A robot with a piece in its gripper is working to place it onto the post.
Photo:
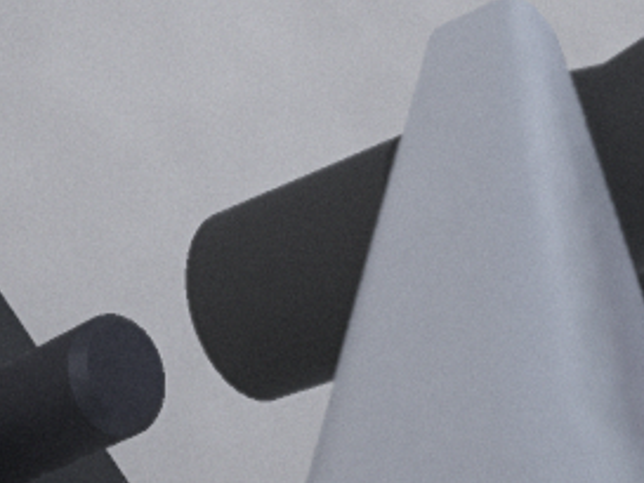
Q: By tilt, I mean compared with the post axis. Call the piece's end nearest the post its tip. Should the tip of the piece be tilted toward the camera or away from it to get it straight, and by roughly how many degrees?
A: Away from the camera, 5°
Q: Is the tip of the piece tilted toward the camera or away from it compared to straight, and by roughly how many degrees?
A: Toward the camera, 5°
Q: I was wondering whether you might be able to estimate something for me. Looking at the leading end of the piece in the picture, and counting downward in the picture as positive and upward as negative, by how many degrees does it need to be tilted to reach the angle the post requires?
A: +4°
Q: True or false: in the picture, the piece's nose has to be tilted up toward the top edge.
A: False
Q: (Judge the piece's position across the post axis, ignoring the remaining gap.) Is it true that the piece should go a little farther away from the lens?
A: Yes
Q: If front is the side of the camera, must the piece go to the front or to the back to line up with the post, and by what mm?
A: To the back, 2.7 mm.
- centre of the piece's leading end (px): (247, 304)
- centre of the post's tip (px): (126, 369)
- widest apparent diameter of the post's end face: 100 px
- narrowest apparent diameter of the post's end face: 74 px
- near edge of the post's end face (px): (91, 386)
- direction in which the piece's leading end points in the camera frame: [-0.82, 0.41, 0.40]
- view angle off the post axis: 43°
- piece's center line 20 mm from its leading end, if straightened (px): (426, 217)
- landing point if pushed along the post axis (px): (104, 372)
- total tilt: 6°
